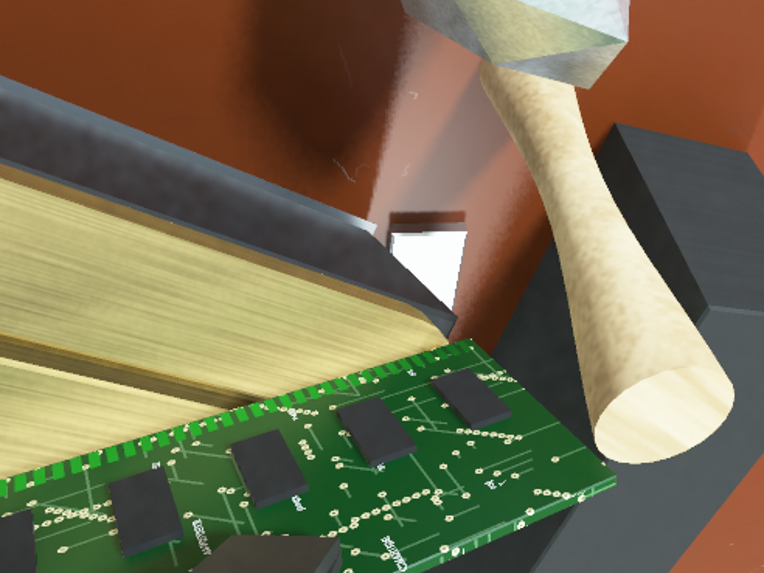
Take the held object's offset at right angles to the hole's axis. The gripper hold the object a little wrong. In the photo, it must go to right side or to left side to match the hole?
Left side
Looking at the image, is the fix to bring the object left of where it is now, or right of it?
The fix is to bring it left.
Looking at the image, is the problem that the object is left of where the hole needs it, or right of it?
It's right of it.
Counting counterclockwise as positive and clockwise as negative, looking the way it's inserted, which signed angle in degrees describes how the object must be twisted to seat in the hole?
-33°
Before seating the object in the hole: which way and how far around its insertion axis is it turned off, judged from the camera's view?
counterclockwise 33°
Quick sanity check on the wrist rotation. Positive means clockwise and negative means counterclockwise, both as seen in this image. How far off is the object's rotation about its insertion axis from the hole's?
-33°
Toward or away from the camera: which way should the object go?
Toward the camera
